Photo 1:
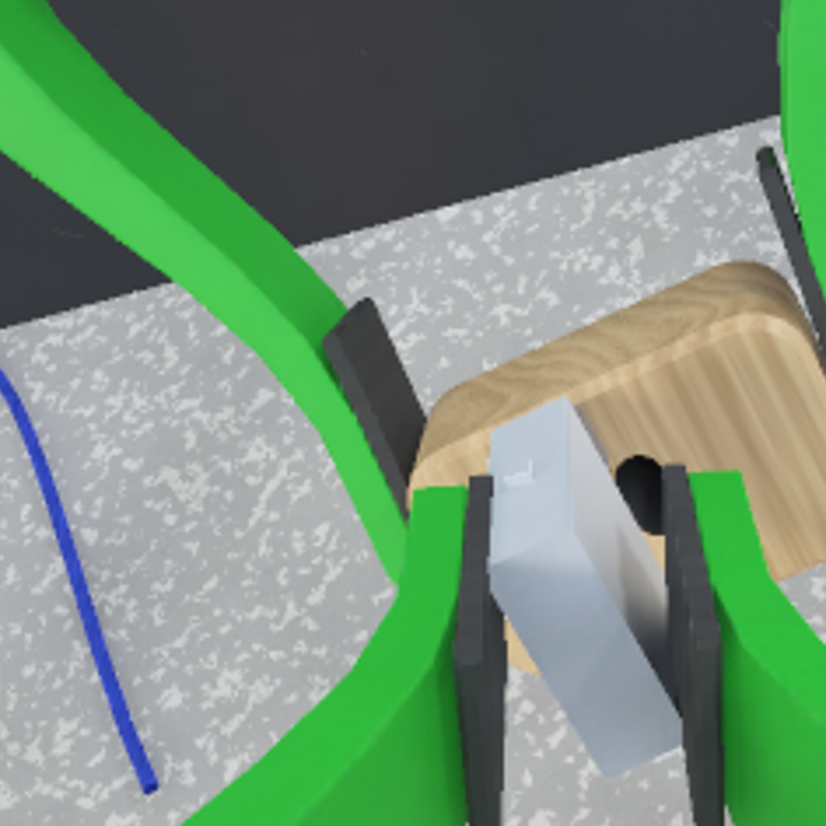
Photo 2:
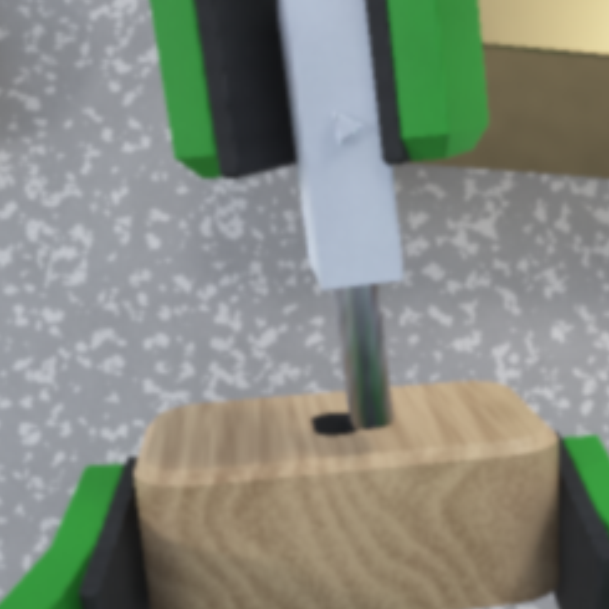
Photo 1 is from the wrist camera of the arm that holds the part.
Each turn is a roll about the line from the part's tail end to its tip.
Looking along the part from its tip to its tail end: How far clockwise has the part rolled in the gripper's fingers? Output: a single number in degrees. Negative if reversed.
+24
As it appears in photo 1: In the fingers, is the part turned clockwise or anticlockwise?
Anticlockwise
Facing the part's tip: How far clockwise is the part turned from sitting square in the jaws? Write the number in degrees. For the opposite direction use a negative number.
+24
